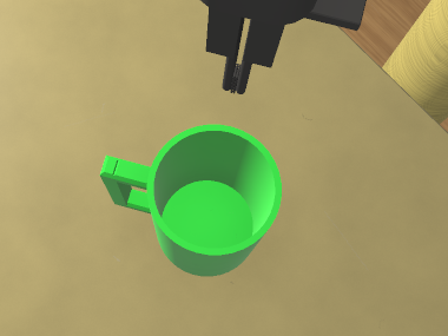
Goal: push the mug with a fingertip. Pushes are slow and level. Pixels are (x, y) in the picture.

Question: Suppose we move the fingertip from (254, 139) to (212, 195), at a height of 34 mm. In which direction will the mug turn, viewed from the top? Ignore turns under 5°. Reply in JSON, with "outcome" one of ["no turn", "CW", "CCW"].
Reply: {"outcome": "no turn"}
